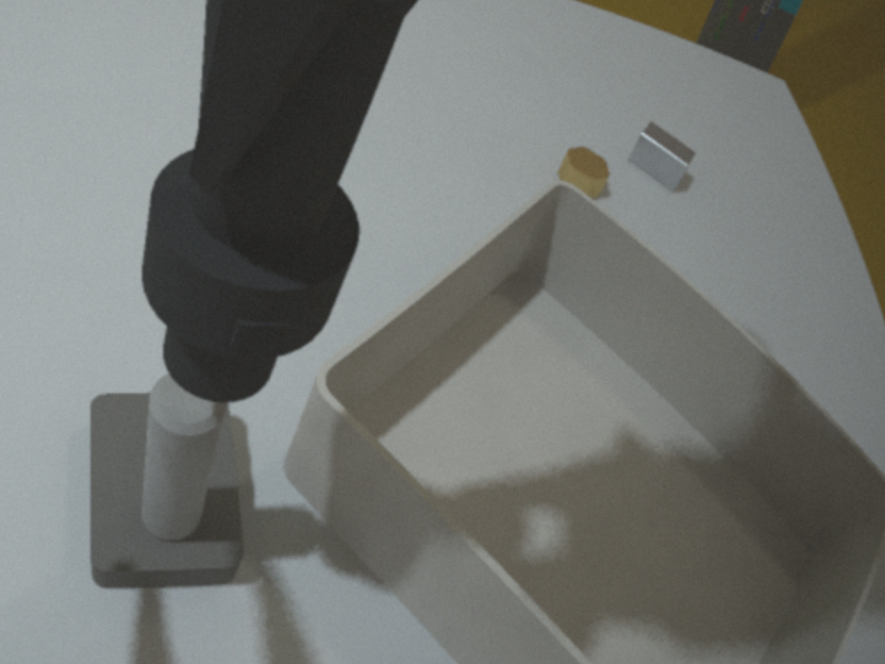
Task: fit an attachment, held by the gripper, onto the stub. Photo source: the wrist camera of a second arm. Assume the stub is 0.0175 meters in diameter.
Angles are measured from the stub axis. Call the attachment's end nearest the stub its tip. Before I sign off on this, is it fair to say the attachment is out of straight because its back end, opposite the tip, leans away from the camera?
Yes
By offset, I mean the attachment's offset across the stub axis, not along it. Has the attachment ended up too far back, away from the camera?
No
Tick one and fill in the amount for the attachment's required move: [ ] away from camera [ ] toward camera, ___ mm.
Away from camera, 4.1 mm
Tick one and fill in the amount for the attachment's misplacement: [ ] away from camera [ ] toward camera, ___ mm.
Toward camera, 4.1 mm
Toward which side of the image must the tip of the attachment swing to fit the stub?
Right
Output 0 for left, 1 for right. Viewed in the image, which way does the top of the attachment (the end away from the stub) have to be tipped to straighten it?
0
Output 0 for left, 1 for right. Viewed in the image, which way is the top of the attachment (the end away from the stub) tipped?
1
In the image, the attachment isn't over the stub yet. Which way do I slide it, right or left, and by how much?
Left, 4.8 mm
